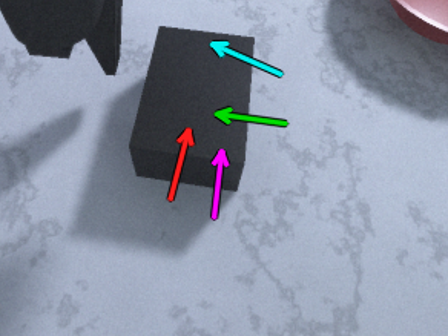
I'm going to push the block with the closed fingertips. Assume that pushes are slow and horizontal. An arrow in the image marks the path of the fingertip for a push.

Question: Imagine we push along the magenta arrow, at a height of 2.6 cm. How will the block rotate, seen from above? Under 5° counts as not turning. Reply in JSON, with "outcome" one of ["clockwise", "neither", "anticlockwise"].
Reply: {"outcome": "anticlockwise"}
